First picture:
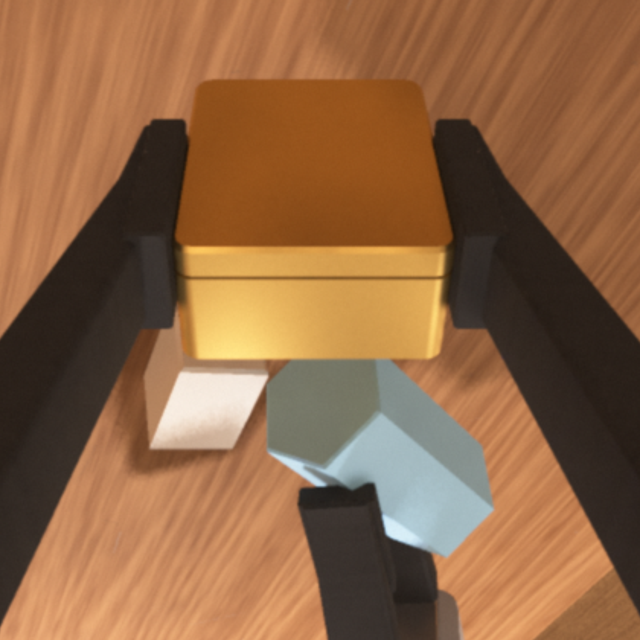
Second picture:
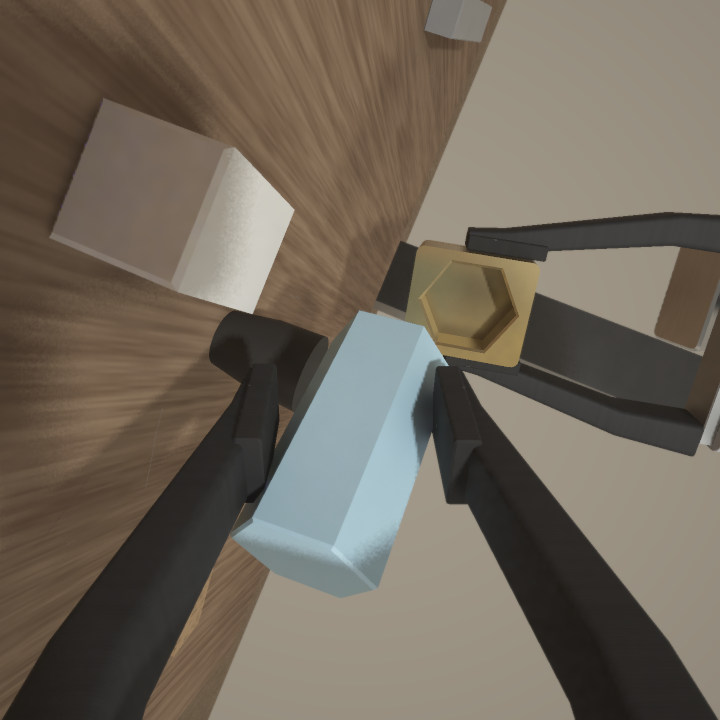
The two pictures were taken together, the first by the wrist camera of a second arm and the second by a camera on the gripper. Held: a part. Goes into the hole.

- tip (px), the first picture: [319, 396]
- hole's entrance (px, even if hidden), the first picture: [309, 256]
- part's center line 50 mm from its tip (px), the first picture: [411, 471]
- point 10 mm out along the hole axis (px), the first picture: [308, 294]
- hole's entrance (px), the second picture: [468, 307]
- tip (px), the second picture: [391, 354]
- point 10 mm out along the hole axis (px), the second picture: [468, 312]
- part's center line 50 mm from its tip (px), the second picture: [327, 499]
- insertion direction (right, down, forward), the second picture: [0.17, -0.29, 0.94]
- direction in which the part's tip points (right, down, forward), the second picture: [0.35, -0.73, 0.59]
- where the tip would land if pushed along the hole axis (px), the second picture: [411, 306]
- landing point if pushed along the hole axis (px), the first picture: [325, 181]

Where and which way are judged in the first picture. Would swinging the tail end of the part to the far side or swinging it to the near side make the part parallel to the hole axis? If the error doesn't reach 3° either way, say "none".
near side

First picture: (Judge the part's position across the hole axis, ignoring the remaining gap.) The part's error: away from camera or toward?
Away from the camera.

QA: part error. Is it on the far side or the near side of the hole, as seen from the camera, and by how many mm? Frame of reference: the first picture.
Far side, 22.5 mm

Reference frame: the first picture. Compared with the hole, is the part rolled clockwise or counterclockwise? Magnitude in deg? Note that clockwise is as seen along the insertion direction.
counterclockwise, 1°

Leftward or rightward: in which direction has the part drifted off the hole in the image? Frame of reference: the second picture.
Leftward
